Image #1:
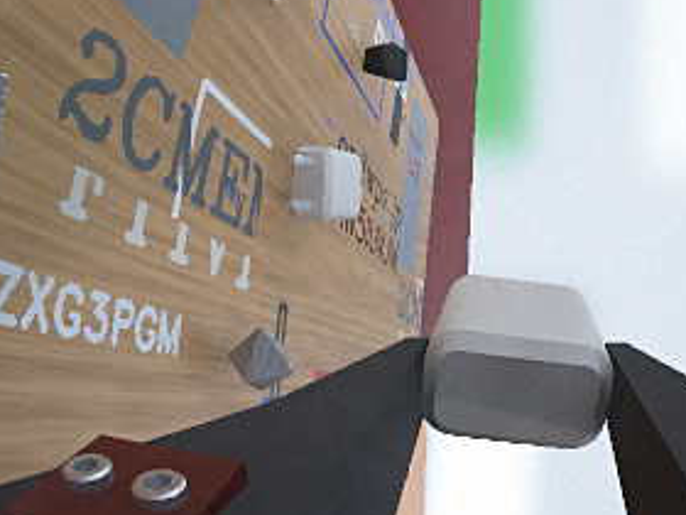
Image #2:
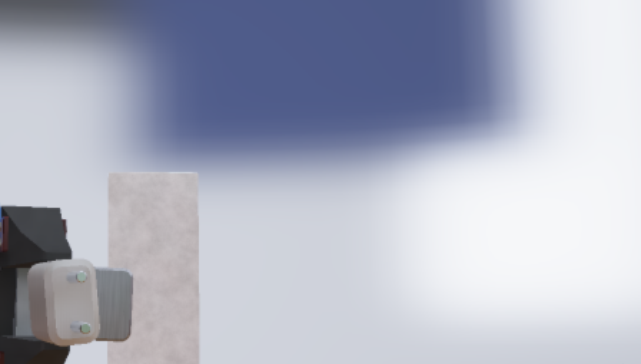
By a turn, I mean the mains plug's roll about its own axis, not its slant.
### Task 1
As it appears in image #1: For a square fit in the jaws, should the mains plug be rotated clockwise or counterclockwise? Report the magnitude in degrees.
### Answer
counterclockwise, 6°

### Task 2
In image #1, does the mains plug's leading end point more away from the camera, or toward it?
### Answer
away

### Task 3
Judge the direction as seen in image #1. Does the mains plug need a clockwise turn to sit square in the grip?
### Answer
no

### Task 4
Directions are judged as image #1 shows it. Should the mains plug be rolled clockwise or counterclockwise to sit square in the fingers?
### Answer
counterclockwise
